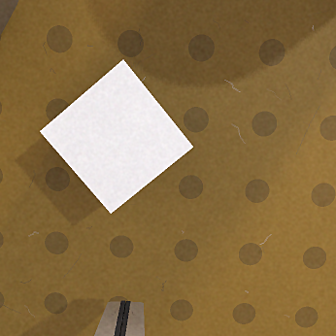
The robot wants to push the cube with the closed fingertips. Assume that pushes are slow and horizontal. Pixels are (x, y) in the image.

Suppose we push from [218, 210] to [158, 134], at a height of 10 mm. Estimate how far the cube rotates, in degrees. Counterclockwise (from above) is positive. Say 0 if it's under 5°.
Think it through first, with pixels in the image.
In the image, it goes mostly up.
The center of mass is at [121, 135].
The push's line passes right of the center of mass.
Pushing up, right of the center of mass, turns it counterclockwise.
Answer: 19
